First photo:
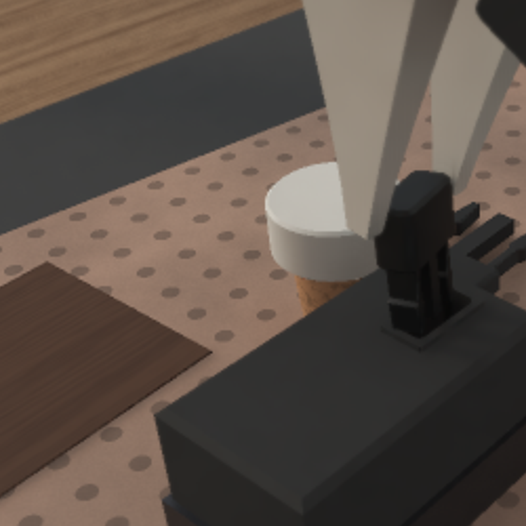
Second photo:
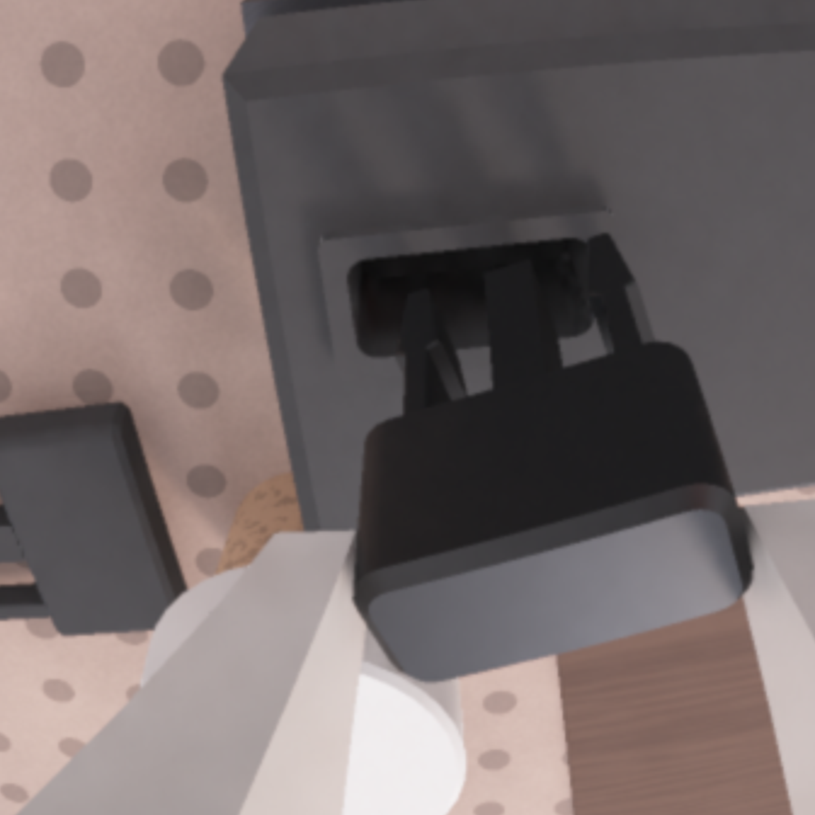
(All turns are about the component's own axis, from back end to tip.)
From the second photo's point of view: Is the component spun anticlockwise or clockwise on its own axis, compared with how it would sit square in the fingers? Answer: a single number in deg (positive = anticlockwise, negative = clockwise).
14
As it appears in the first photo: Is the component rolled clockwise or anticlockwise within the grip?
anticlockwise
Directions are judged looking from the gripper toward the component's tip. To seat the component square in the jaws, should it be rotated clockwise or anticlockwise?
clockwise
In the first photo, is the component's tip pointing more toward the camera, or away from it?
away
